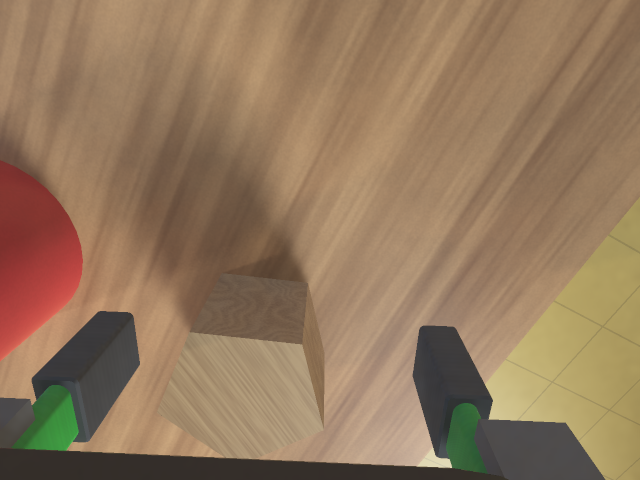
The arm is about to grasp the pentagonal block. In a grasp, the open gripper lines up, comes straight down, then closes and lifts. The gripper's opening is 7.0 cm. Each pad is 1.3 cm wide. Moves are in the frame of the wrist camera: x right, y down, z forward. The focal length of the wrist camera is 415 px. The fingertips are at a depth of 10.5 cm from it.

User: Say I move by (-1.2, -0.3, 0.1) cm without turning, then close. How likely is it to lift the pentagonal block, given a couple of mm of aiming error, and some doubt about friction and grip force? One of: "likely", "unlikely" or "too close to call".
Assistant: too close to call

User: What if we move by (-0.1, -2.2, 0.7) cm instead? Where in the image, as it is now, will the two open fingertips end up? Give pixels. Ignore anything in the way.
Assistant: (144, 252) and (404, 263)

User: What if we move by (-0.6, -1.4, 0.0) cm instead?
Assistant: (115, 283) and (393, 295)
